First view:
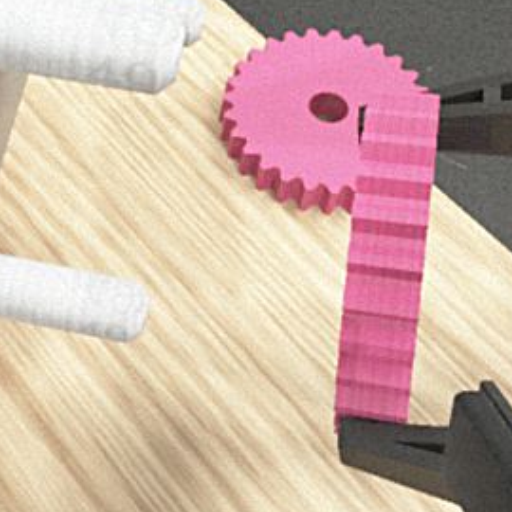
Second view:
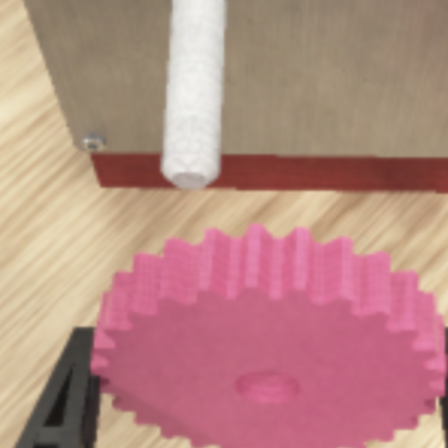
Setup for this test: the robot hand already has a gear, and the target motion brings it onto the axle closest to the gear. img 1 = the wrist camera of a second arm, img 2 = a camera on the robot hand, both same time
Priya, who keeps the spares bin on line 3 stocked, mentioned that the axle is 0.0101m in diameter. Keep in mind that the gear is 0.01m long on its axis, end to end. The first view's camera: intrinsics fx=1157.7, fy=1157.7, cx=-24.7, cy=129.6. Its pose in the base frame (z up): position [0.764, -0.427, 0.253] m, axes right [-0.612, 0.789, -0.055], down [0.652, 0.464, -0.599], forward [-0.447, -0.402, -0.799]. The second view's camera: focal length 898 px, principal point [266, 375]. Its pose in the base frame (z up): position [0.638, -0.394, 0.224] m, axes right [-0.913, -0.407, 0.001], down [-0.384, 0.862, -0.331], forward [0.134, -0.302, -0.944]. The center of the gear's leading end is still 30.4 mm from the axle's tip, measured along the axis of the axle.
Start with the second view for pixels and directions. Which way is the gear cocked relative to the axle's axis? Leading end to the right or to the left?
Right

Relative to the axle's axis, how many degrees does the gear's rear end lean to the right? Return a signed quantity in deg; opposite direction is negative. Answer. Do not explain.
-3

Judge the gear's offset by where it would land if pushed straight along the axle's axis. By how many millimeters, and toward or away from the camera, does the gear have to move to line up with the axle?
5 mm away from the camera.

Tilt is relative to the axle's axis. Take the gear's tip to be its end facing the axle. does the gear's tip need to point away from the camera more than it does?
no
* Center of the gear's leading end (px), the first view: [353, 260]
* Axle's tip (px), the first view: [145, 315]
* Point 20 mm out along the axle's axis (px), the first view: [273, 341]
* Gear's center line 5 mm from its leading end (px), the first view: [387, 264]
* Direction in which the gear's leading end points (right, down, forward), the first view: [-0.93, -0.10, 0.35]
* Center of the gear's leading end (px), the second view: [271, 332]
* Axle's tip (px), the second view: [190, 180]
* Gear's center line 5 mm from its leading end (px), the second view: [269, 359]
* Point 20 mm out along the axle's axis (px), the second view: [184, 284]
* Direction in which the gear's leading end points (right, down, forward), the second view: [0.06, -0.87, 0.49]
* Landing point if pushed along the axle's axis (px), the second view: [273, 167]
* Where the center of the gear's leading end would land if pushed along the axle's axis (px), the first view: [163, 224]

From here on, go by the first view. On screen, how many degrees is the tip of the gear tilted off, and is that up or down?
3°, down
